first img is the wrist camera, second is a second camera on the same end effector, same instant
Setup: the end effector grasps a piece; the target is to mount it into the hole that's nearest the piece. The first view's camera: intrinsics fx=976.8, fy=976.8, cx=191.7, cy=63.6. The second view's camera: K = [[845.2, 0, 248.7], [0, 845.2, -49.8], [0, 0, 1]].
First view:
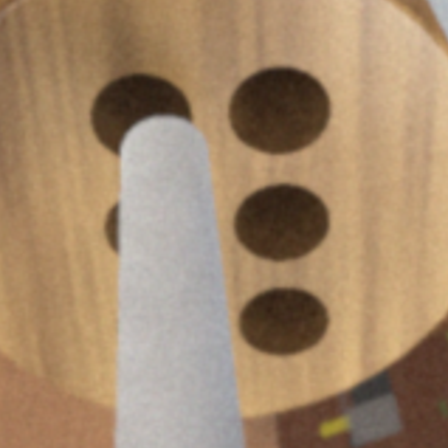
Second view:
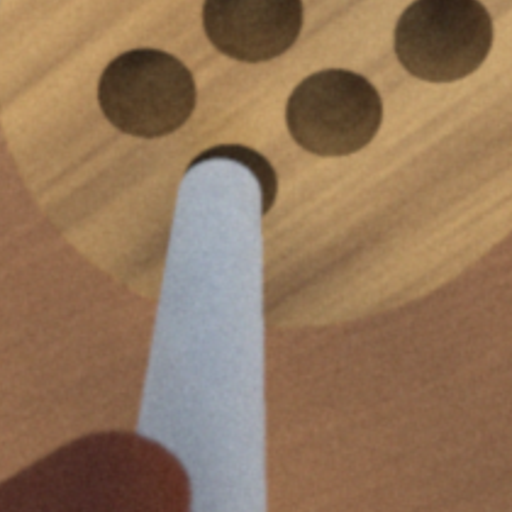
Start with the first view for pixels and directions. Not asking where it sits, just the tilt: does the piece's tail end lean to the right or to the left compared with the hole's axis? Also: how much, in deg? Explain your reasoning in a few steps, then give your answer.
Tip at (164, 149)
50 mm back along its center line: (177, 400)
If it were straight, that would be at (153, 398)
The difference has a component of 24.8 px to the right
At about 9.12 px/mm, that's 24.8 / 9.12 = 2.7 mm
Its tail end leans asin(2.7 / 50) = 3° that way, so its tip points to the left
=> Right, 3°
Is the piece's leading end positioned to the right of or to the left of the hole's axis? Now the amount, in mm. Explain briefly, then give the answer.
Tip at (164, 149), hole at (141, 118)
Gap along the axis ≈ 8.2 mm
Pushed straight in, it lands at (165, 122)
Its miss has a component of 24.4 px to the right
Scale that way ≈ 6.18 px/mm
Offset = 24.4 / 6.18 = 3.9 mm
=> Right, 3.9 mm
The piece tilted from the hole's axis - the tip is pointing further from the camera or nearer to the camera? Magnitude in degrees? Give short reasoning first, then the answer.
If it were straight, the piece would be seen about 33° from end-on
It's seen about 33° from end-on
Its tail end leans 33 - 33 = 0°
=> 0°
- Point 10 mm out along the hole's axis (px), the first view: (138, 152)
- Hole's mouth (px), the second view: (230, 186)
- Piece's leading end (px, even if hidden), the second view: (219, 194)
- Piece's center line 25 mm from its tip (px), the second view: (212, 289)
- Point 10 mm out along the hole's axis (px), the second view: (229, 220)
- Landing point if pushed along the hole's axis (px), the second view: (220, 167)
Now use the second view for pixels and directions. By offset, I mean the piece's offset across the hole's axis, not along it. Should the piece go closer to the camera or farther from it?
Farther
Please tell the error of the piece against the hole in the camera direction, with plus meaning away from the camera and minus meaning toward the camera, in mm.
-3.6 mm
